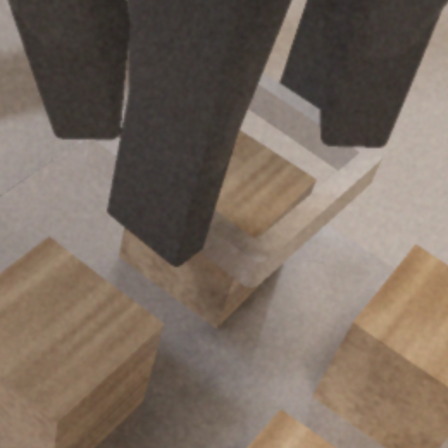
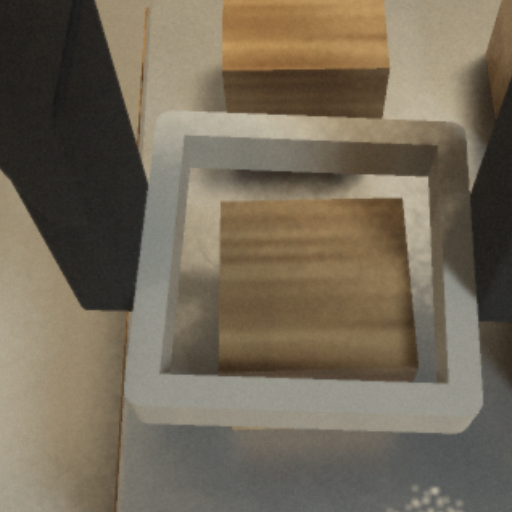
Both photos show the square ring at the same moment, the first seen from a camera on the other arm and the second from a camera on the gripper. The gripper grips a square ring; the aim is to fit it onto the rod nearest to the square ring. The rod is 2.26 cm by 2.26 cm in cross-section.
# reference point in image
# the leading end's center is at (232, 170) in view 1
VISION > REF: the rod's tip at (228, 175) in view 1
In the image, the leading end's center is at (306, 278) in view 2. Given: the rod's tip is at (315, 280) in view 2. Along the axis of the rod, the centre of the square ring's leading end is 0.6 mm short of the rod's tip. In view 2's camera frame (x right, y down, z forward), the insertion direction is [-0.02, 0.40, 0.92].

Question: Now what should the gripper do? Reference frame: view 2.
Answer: Twist the square ring 3.4 degrees anticlockwise, as seen from its tail end. Then slide it straight on.
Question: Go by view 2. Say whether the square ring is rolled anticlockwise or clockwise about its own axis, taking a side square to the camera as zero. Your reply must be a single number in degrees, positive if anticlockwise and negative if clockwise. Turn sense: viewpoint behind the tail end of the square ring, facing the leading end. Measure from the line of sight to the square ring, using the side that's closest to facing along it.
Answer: 1.7
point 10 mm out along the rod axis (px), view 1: (241, 132)
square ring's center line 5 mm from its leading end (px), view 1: (238, 149)
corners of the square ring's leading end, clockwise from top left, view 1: (79, 159), (218, 74), (375, 180), (250, 292)
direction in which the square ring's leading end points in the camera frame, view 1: [-0.19, 0.70, 0.68]
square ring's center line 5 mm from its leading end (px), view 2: (307, 257)
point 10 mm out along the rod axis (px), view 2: (317, 236)
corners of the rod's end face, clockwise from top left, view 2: (220, 201), (402, 197), (418, 367), (218, 372)
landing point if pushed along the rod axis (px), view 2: (306, 280)
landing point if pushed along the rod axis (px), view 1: (232, 172)
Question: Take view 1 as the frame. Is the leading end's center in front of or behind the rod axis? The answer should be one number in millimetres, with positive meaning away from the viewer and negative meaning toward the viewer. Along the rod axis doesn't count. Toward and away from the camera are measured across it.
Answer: 1.0
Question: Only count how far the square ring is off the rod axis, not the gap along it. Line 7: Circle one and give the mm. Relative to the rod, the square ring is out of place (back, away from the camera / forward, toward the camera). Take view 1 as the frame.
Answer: Back, away from the camera, 1.0 mm
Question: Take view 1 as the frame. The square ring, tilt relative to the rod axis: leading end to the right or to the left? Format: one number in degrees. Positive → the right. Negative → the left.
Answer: 0.9
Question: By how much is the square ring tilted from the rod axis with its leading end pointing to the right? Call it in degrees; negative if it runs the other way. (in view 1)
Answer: 0.9
